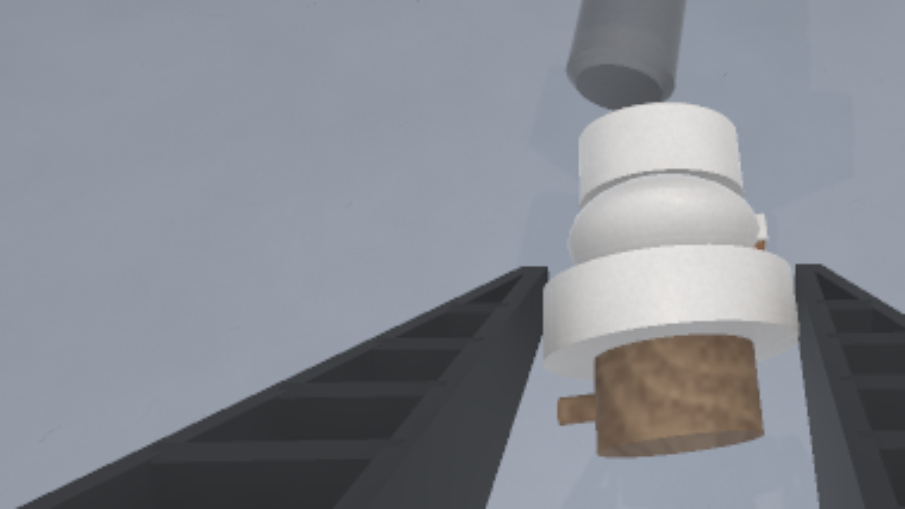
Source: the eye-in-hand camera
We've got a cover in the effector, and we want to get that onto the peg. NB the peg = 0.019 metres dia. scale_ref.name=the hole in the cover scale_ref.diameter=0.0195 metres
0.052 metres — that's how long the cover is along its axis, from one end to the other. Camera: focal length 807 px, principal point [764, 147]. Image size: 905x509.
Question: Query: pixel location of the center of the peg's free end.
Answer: [619, 89]
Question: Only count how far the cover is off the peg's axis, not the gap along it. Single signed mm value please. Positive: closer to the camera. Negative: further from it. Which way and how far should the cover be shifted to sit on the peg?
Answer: 6
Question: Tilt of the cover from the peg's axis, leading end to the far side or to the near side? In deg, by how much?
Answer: 1° to the near side
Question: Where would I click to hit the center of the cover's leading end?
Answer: [658, 139]
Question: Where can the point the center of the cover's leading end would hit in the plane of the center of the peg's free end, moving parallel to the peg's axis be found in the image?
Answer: [662, 114]
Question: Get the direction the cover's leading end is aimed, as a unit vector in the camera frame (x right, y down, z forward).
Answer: [-0.12, -0.90, 0.43]
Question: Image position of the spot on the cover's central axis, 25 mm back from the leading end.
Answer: [668, 274]
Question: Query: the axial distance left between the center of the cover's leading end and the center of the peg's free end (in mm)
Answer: 5
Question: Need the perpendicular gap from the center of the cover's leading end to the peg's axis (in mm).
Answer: 10
